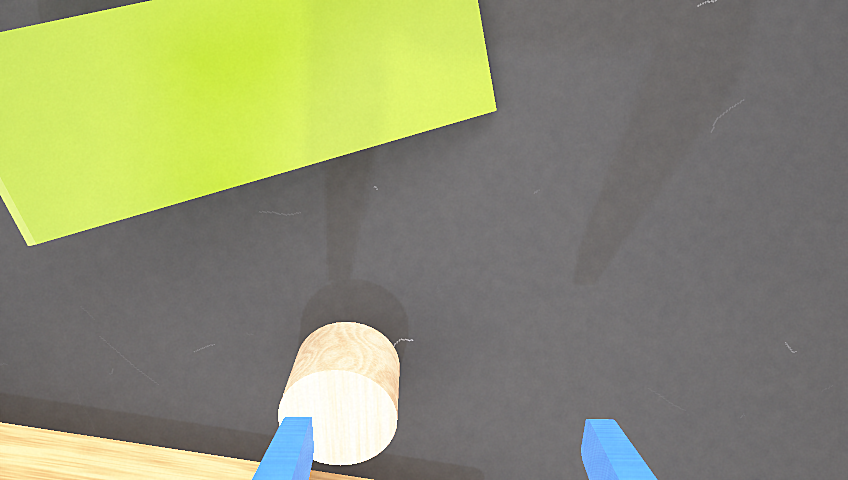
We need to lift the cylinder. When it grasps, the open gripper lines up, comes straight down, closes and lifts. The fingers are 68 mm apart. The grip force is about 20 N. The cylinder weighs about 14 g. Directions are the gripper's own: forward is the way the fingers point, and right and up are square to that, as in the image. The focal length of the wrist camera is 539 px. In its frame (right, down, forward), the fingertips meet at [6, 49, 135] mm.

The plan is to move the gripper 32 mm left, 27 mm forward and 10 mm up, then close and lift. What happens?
A finger catches its edge, and pushes it aside.

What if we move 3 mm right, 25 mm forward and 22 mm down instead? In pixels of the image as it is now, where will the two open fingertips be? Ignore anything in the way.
[339, 431] and [559, 433]

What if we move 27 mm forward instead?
[329, 366] and [557, 368]
